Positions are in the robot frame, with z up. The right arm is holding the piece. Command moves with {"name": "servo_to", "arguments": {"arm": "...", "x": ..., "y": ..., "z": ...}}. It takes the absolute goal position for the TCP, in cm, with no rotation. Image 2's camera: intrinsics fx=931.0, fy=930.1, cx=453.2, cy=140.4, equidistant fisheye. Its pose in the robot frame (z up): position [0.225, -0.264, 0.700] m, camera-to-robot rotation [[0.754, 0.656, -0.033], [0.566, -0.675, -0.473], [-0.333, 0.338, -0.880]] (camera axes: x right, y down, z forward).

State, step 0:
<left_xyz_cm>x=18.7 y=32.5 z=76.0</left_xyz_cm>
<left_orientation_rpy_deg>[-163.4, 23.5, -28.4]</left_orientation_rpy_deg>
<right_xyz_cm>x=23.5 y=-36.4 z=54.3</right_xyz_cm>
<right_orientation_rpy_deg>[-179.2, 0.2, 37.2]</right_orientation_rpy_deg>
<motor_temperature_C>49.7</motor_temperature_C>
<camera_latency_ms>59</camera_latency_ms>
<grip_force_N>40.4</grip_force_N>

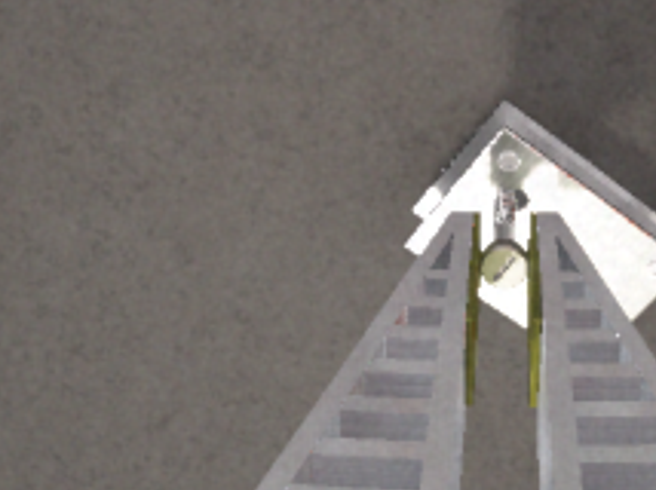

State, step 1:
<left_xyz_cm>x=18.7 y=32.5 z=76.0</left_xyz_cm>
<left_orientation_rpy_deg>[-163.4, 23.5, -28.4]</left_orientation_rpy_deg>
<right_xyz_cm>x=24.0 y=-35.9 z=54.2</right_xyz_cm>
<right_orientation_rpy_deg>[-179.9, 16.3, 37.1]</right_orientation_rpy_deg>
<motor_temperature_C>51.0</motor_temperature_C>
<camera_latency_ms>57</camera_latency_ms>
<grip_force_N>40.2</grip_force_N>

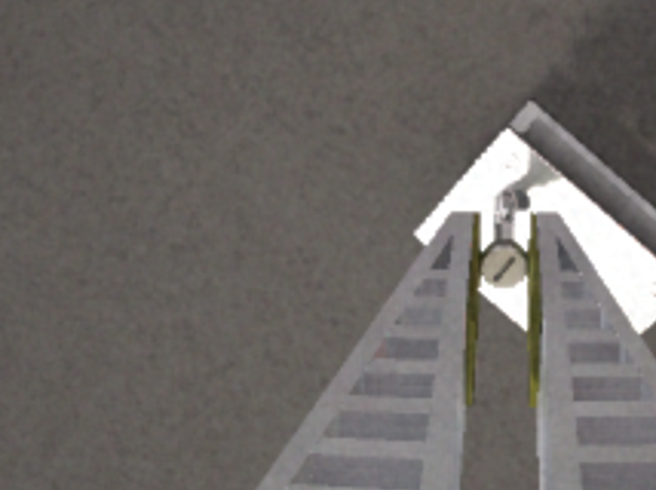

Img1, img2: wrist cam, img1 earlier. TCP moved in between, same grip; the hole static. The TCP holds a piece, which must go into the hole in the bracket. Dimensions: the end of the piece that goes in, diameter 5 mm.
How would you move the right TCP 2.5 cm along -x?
{"name": "servo_to", "arguments": {"arm": "right", "x": 21.5, "y": -35.9, "z": 54.2}}
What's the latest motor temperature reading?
51.0 C
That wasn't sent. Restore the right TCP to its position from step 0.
{"name": "servo_to", "arguments": {"arm": "right", "x": 23.5, "y": -36.4, "z": 54.3}}
